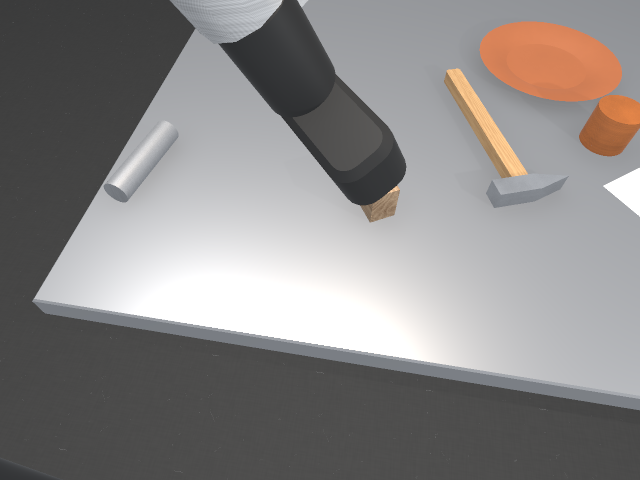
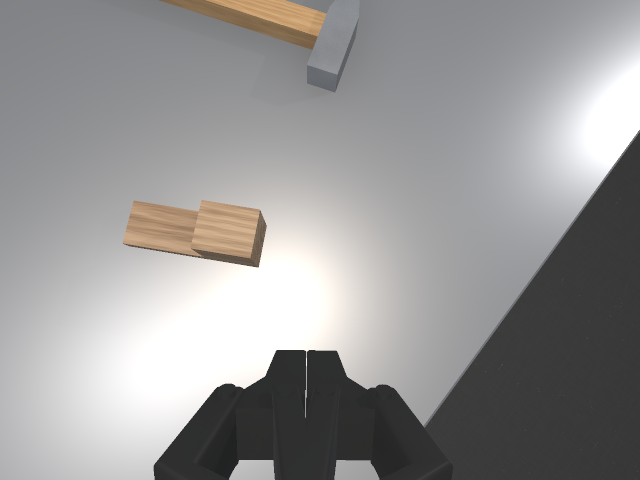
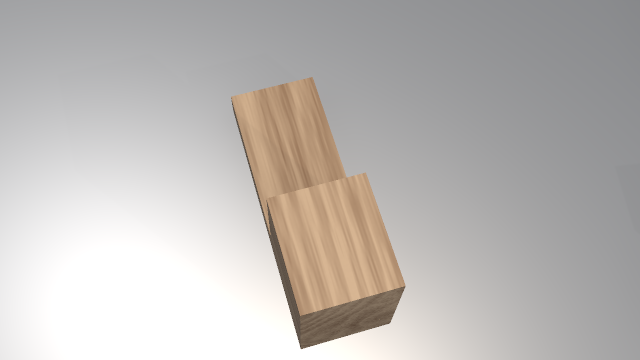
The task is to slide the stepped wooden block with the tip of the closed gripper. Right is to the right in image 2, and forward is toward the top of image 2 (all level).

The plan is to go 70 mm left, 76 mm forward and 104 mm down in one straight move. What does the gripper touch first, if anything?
The stepped wooden block
